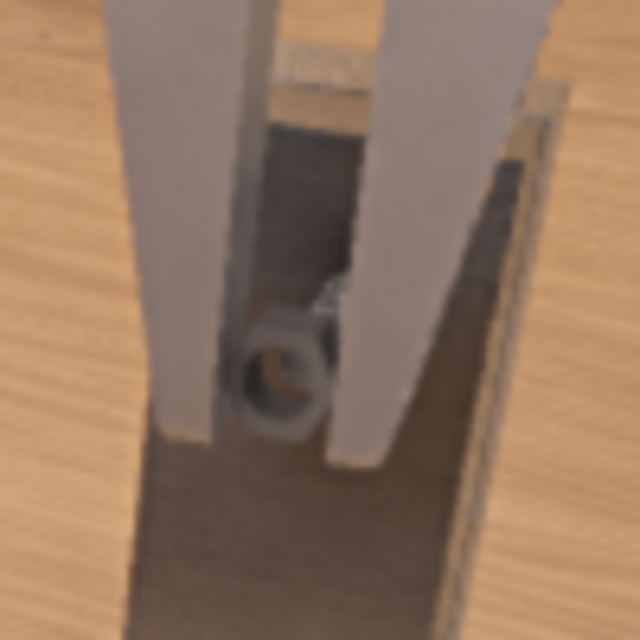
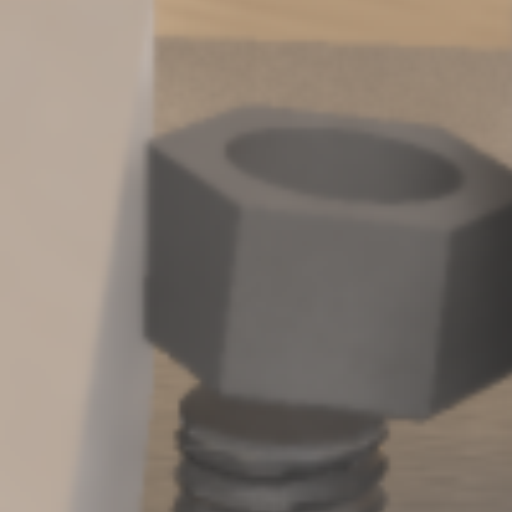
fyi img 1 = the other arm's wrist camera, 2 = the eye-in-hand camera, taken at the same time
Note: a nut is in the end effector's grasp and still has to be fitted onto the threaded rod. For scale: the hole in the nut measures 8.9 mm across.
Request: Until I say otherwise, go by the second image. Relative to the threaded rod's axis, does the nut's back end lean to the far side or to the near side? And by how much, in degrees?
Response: 2 degrees to the far side
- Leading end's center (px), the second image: (323, 351)
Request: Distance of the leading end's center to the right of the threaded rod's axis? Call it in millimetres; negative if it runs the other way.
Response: 1.4
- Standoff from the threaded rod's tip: 2.0 mm
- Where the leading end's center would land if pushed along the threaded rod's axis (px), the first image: (300, 358)
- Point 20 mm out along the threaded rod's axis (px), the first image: (272, 419)
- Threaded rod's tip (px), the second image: (282, 404)
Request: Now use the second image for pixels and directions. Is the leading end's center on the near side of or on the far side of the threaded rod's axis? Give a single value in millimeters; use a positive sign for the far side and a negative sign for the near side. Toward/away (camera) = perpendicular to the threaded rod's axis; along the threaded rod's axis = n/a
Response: -0.1
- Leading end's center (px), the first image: (296, 363)
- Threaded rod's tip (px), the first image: (311, 361)
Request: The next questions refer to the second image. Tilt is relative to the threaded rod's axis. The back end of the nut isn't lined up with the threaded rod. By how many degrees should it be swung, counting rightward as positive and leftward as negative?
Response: -5°
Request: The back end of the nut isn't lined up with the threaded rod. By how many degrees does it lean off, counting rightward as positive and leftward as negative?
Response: +5°
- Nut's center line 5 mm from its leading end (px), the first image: (283, 378)
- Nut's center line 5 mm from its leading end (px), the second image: (339, 213)
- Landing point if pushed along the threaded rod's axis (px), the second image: (321, 407)
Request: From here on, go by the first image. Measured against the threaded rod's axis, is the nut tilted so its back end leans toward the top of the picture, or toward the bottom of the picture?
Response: Down
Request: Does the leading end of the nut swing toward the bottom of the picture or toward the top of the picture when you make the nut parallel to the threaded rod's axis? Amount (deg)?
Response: 2 degrees down
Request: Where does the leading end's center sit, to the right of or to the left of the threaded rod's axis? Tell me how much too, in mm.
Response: 1.4 mm left
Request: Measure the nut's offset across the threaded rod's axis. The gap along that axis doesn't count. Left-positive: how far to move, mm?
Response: -1.4 mm
